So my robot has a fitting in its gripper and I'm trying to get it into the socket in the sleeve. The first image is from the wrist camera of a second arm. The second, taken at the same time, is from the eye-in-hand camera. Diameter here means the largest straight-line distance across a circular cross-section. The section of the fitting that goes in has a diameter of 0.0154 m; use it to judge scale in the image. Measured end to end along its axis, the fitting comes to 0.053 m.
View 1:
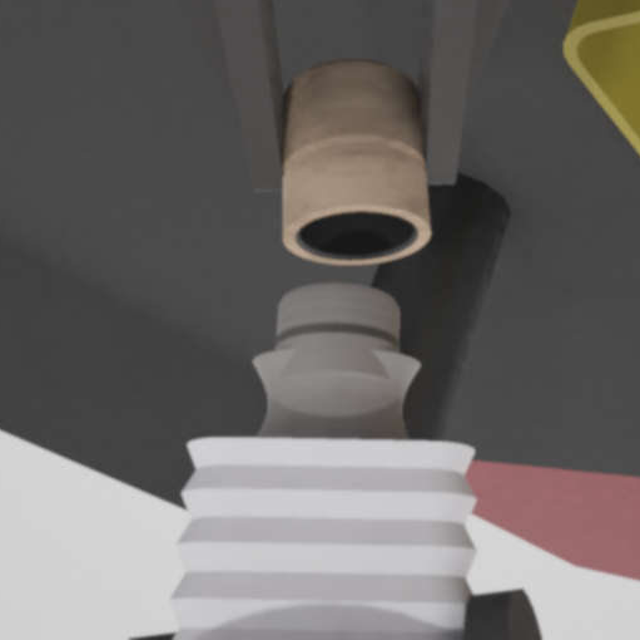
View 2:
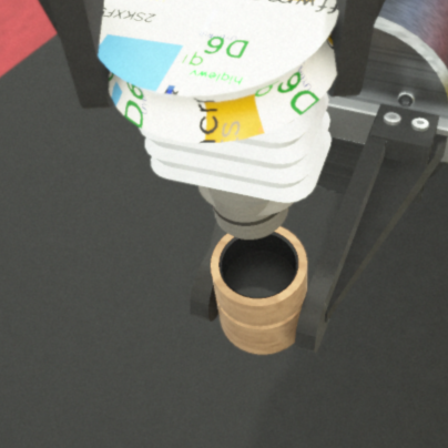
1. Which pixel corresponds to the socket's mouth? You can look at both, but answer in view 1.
x=357, y=237
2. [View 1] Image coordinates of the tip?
x=339, y=304
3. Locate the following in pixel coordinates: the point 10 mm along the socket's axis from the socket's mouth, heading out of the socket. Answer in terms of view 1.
x=359, y=305
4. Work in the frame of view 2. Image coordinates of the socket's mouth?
x=258, y=262
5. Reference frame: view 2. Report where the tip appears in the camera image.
x=251, y=210
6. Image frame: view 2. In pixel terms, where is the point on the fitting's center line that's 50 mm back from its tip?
x=216, y=22
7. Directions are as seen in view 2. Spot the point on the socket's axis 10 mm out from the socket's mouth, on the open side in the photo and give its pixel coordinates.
x=256, y=236
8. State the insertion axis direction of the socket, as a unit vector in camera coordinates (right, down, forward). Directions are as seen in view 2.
[0.07, 0.66, 0.75]
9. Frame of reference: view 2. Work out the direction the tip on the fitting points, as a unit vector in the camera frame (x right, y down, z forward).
[0.13, 0.68, 0.72]
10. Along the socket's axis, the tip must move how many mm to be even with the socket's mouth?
11.4 mm
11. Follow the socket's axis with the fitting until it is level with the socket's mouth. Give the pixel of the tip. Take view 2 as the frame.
x=254, y=240
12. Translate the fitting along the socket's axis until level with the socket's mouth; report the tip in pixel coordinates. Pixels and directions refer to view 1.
x=336, y=223
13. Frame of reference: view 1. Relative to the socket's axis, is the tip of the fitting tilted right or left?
right
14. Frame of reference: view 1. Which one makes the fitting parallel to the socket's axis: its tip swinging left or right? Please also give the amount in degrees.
left, 4 degrees
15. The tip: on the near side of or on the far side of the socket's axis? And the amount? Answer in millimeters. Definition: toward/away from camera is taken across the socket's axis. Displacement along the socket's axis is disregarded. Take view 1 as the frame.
near side, 5.0 mm
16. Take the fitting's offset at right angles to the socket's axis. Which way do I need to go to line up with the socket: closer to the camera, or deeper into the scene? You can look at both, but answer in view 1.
Deeper into the scene.
